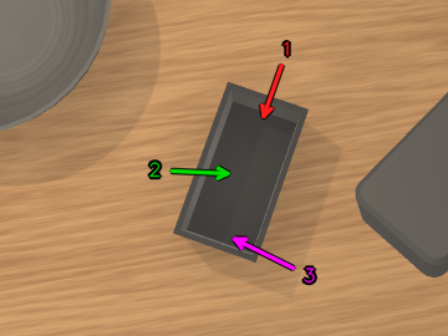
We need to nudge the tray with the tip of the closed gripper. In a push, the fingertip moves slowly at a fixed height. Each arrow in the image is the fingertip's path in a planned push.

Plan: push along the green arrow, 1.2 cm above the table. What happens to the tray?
It slides along with almost no turn.
